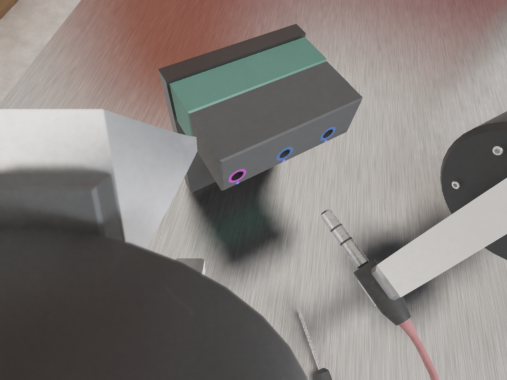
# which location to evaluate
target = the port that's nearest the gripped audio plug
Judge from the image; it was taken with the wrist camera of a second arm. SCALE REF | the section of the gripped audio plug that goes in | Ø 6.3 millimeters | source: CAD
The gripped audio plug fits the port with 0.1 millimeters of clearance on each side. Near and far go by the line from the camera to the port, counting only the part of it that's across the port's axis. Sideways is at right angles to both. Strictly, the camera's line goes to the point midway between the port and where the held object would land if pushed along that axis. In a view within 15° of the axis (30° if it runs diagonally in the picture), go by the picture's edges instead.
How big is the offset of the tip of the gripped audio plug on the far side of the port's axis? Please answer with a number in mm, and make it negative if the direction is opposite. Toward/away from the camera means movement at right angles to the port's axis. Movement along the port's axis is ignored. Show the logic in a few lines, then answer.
Tip at (324, 212), port at (284, 153)
Gap along the axis ≈ 35.8 mm
Pushed straight in, it lands at (284, 158)
Its miss has a component of 3.1 px farther from the camera
Scale that way ≈ 0.82 px/mm
Offset = 3.1 / 0.82 = 3.8 mm
Final answer: 3.8
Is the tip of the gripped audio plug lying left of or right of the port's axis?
left
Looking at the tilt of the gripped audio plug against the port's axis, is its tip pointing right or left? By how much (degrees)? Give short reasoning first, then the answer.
Tip at (324, 212)
50 mm back along its center line: (393, 307)
If it were straight, that would be at (395, 305)
The difference has a component of 2.6 px left
At about 2.4 px/mm, that's 2.6 / 2.4 = 1.1 mm
Its rear end leans asin(1.1 / 50) = 1° that way, so its tip points right
Final answer: right, 1°
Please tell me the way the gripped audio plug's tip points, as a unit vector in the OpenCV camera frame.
[-0.49, -0.78, 0.39]
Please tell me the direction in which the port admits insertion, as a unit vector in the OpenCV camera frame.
[-0.51, -0.76, 0.40]
